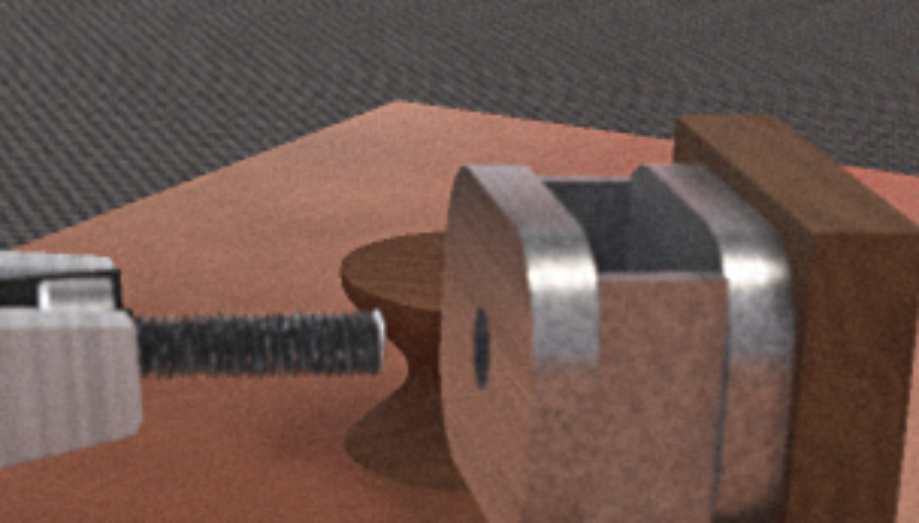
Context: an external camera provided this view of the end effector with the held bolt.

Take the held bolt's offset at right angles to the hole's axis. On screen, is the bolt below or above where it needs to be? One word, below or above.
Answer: above
